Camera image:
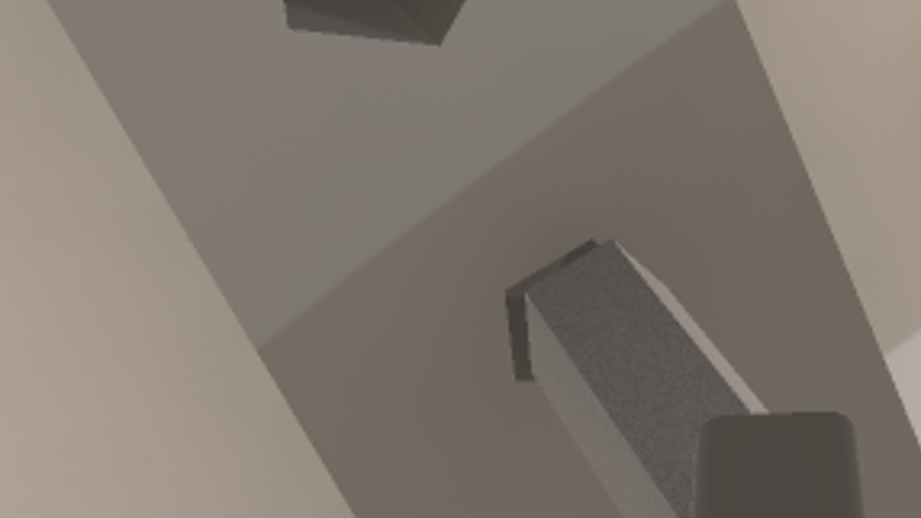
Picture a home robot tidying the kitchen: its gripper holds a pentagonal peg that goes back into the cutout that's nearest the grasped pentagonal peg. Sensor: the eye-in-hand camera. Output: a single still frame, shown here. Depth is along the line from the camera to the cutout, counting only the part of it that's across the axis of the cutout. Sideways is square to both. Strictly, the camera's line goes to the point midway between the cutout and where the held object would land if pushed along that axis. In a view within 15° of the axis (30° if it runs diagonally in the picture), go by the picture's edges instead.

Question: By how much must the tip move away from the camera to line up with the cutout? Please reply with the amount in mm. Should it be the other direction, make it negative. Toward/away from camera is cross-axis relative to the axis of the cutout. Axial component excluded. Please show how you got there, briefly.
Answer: Tip at [591, 311], cutout at [575, 317]
Gap along the axis ≈ 4.3 mm
Pushed straight in, it lands at [577, 294]
Its miss has a component of 16.4 px nearer to the camera
Scale that way ≈ 8.77 px/mm
Offset = 16.4 / 8.77 = 1.9 mm
=> 1.9

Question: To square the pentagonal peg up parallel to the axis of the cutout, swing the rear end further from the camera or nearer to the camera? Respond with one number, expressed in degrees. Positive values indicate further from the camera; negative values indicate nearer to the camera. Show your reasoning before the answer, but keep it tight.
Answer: Tip at [591, 311]
20 mm back along its center line: [680, 434]
If it were straight, that would be at [668, 403]
The difference has a component of 33.1 px further from the camera
At about 9.63 px/mm, that's 33.1 / 9.63 = 3.4 mm
Its rear end leans asin(3.4 / 20) = 10° that way, so its tip points nearer to the camera
=> -10

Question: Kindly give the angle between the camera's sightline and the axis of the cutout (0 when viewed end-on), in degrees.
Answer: 30
